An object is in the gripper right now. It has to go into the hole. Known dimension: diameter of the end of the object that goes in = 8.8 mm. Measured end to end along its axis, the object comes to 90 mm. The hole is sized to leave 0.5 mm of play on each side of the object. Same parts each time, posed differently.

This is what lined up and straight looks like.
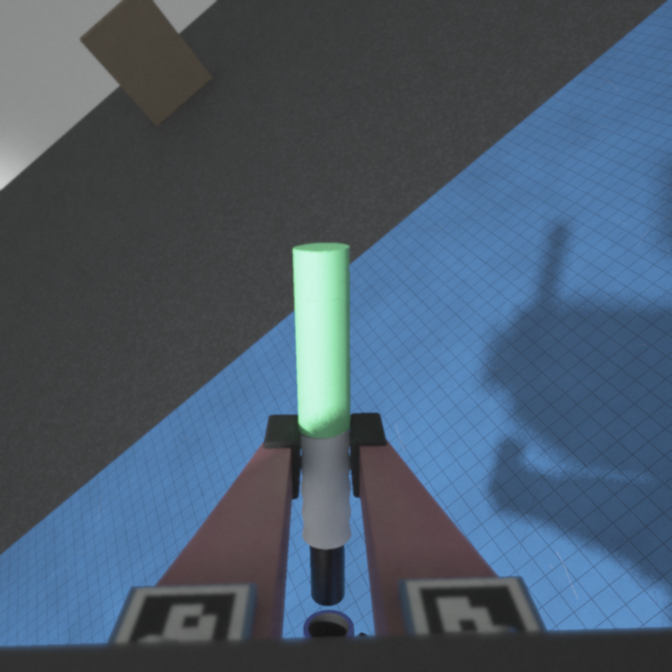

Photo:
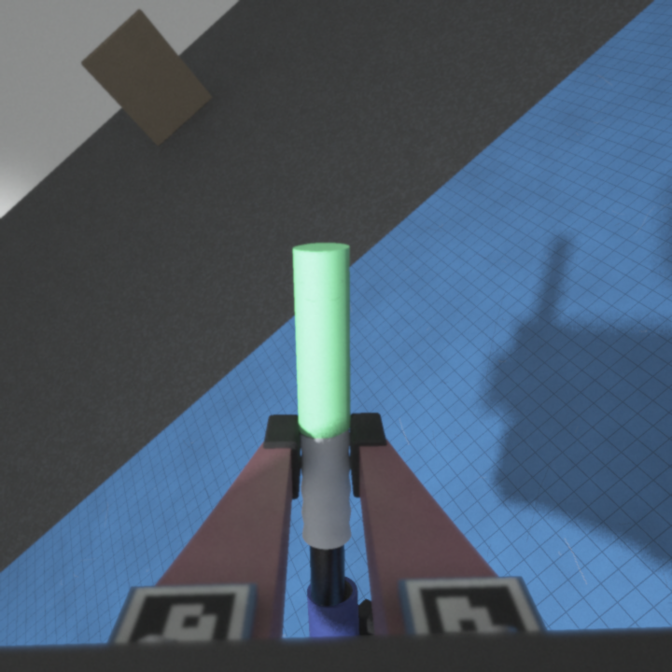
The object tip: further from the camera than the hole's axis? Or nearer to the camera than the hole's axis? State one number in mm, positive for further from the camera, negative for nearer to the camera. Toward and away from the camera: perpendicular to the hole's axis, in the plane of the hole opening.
-3.1
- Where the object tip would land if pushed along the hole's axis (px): [328, 598]

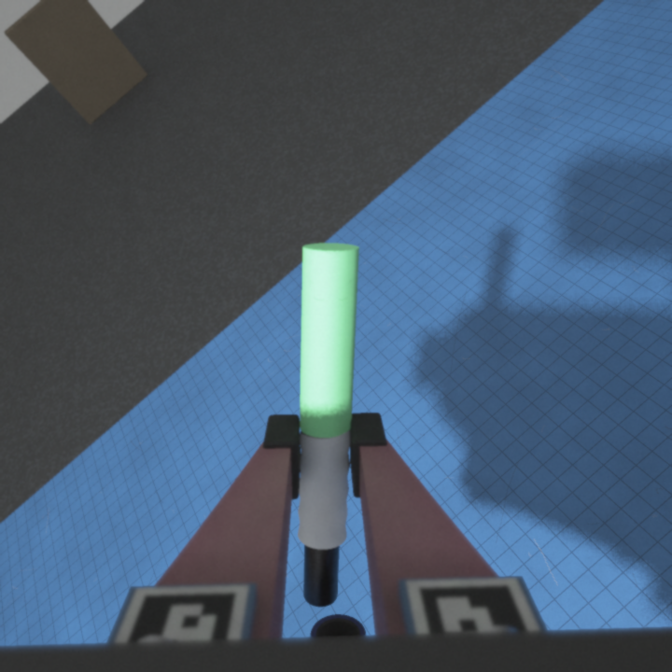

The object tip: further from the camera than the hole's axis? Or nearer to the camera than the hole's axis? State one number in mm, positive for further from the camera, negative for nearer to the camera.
11.4
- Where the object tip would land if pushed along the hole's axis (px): [320, 601]

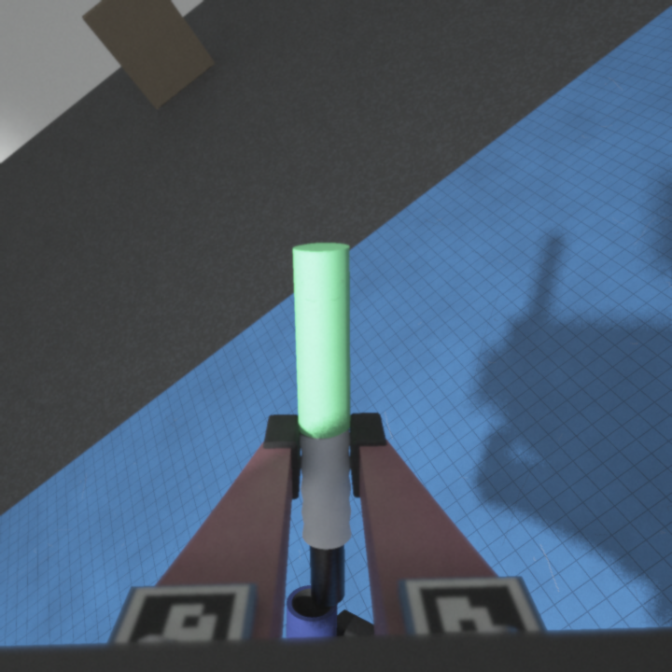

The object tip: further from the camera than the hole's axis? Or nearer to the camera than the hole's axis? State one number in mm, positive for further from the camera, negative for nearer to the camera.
-1.5
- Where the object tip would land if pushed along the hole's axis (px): [327, 607]

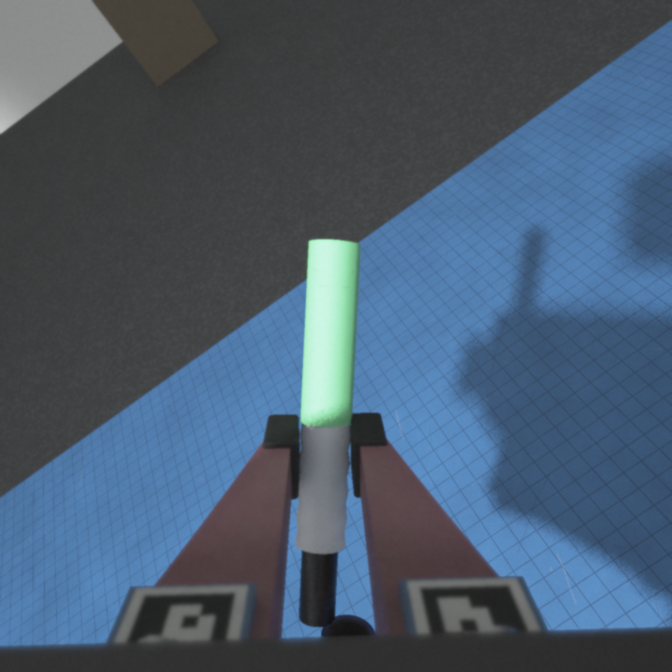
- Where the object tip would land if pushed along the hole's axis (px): [315, 632]

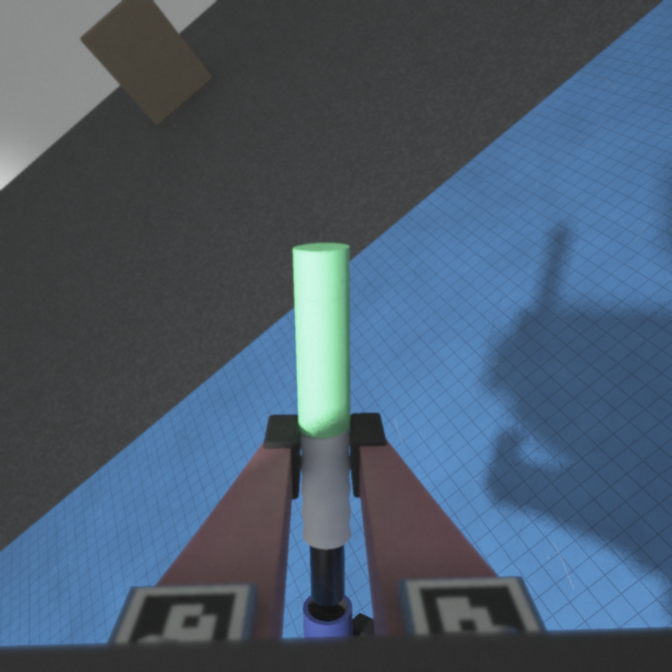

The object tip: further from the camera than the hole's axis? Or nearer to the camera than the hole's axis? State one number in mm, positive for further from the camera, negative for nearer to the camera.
-5.4
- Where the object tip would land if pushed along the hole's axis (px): [328, 621]

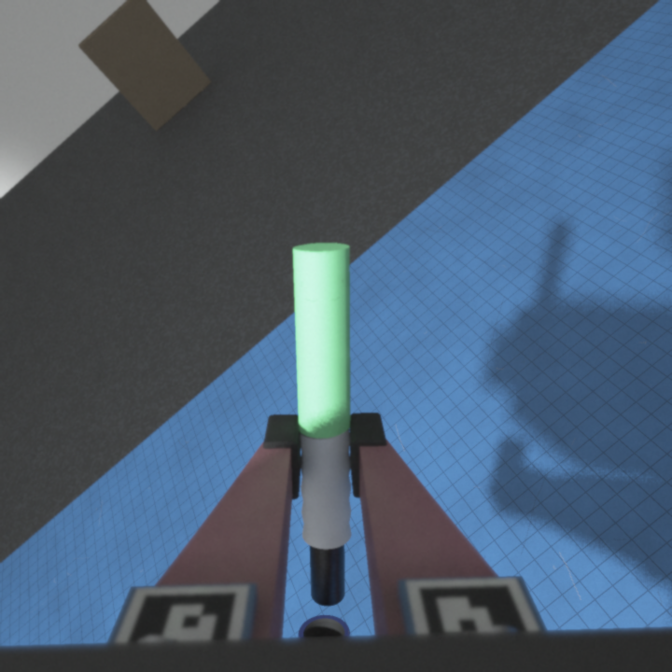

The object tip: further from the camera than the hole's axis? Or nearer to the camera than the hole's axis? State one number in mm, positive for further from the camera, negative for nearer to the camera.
2.6
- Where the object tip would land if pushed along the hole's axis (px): [329, 625]

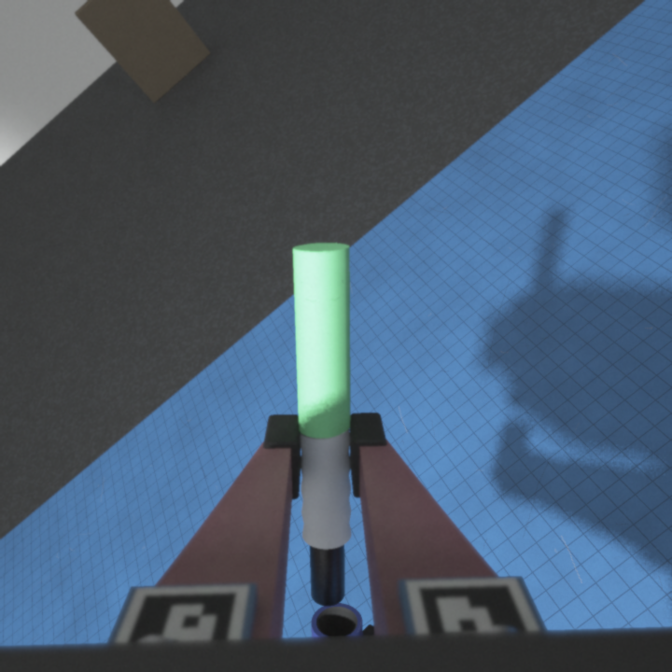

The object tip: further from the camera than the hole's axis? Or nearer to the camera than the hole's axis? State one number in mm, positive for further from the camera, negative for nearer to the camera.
1.4
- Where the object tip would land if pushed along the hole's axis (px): [328, 618]
